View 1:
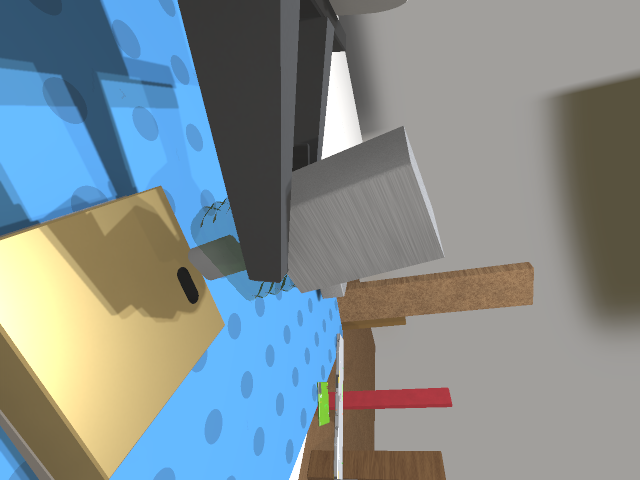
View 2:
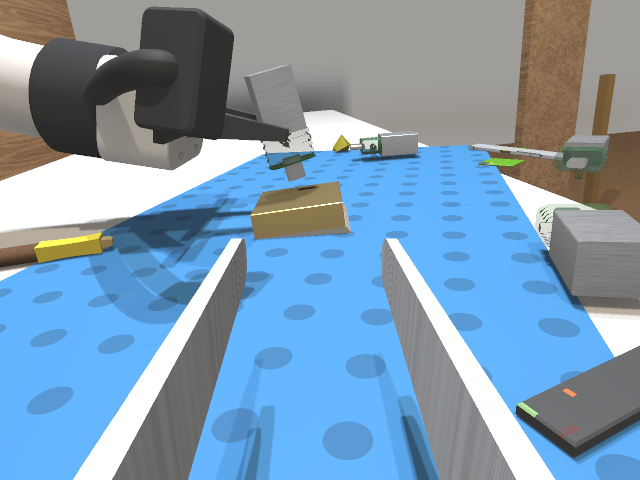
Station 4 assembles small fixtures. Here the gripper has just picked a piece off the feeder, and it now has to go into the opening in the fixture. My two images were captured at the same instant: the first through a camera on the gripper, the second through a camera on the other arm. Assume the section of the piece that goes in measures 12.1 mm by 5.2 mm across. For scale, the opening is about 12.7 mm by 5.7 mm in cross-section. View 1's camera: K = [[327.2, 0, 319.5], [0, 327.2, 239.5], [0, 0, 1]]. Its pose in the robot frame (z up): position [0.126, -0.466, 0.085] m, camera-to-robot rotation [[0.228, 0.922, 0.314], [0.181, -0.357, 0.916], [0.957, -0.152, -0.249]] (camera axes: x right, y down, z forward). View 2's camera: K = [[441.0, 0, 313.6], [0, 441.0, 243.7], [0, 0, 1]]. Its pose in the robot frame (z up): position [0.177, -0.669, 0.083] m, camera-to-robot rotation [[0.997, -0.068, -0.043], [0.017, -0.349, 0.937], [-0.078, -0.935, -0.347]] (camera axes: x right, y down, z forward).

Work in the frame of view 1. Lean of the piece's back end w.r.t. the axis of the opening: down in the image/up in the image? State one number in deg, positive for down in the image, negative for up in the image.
-4
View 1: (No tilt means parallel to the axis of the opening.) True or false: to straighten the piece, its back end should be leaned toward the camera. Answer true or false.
false
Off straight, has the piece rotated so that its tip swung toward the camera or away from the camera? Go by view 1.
Away from the camera
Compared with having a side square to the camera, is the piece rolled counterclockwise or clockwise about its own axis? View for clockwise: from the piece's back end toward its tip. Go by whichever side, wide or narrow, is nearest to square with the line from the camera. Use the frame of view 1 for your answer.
Counterclockwise
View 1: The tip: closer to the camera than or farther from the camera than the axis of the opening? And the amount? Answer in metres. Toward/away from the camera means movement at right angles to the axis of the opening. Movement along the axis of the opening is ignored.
Closer, 0.002 m
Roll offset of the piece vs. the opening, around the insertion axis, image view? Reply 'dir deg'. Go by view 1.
ccw 18
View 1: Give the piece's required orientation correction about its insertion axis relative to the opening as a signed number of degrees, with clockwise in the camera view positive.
18°
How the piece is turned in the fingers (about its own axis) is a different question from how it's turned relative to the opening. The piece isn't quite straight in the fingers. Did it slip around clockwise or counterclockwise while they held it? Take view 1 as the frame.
It slipped around counterclockwise, 17 degrees.
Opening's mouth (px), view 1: (188, 285)
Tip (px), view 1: (201, 264)
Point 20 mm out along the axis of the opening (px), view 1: (243, 273)
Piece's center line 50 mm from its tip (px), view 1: (351, 214)
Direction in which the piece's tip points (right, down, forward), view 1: [-0.89, 0.28, 0.37]
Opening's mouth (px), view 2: (307, 188)
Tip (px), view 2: (297, 178)
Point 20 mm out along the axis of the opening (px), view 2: (302, 158)
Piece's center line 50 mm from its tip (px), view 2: (275, 101)
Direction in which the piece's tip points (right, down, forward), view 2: [0.25, 0.88, 0.41]
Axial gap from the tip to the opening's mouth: 0.008 m
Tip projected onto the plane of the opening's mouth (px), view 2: (298, 189)
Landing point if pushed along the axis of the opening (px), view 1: (181, 269)
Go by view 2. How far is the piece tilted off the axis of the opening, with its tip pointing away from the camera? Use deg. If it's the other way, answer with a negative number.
4
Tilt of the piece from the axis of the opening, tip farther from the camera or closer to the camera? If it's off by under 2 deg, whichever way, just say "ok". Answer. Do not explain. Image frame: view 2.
Farther
